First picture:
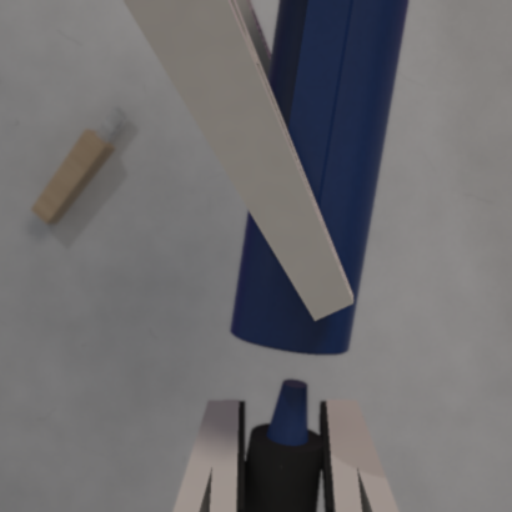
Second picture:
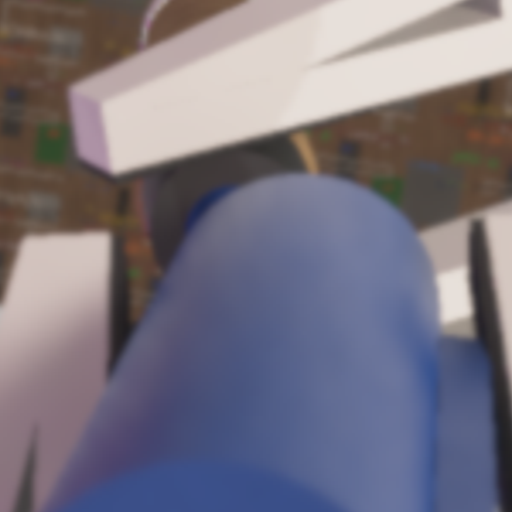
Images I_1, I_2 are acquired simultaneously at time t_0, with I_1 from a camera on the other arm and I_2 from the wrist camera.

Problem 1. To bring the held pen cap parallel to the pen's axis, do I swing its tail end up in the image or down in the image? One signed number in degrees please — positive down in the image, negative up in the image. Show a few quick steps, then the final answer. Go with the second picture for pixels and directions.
Leading end at (304, 308)
30 mm back along its center line: (263, 462)
If it were straight, that would be at (339, 470)
The difference has a component of 7.7 px up in the image
At about 21.58 px/mm, that's 7.7 / 21.58 = 0.4 mm
Its tail end leans asin(0.4 / 30) = 1° that way, so its leading end points down in the image
Answer: 1

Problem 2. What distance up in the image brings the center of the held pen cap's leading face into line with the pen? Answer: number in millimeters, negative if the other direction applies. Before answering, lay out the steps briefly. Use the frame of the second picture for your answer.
Leading end at (304, 308), pen at (234, 258)
Gap along the axis ≈ 6.7 mm
Pushed straight on, it lands at (297, 280)
Its miss has a component of 22.8 px down in the image
Scale that way ≈ 16.5 px/mm
Offset = 22.8 / 16.5 = 1.4 mm
Answer: 1.4

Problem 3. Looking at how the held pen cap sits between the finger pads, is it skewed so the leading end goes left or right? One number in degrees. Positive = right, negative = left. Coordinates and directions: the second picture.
5

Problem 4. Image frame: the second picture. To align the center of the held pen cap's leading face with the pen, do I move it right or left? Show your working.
Leading end at (304, 308), pen at (234, 258)
Gap along the axis ≈ 6.7 mm
Pushed straight on, it lands at (297, 280)
Its miss has a component of 62.9 px right
Scale that way ≈ 16.88 px/mm
Offset = 62.9 / 16.88 = 3.7 mm
Answer: left
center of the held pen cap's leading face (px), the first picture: (289, 341)
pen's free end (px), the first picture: (295, 383)
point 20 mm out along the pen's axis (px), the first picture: (316, 238)
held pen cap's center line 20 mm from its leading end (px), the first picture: (313, 186)
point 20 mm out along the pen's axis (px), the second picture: (245, 345)
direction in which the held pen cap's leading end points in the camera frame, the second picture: [0.06, -0.14, 0.99]
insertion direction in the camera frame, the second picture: [-0.05, -0.15, 0.99]
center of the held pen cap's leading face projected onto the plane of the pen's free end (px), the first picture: (282, 390)
